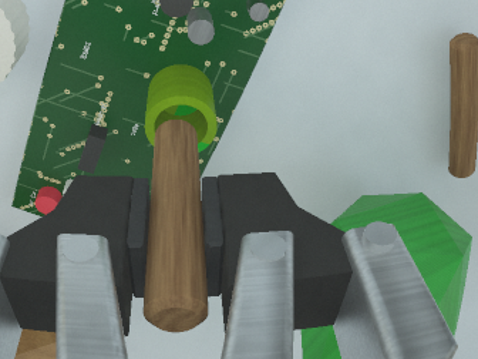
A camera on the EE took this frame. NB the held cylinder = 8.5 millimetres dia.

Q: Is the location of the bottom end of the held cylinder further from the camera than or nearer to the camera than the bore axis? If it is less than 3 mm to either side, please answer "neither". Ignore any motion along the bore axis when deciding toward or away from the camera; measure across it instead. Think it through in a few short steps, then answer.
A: Tip at (175, 133), bore at (180, 127)
Gap along the axis ≈ 1.6 mm
Pushed straight in, it lands at (175, 129)
Its miss has a component of 2.0 px further from the camera
Scale that way ≈ 4.07 px/mm
Offset = 2.0 / 4.07 = 0.5 mm
Answer: neither
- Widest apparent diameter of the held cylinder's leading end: 30 px
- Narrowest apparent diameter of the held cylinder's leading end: 25 px
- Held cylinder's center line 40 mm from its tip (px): (175, 294)
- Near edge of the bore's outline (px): (180, 104)
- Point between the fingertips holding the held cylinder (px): (176, 204)
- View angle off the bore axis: 33°
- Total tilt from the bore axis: 0°
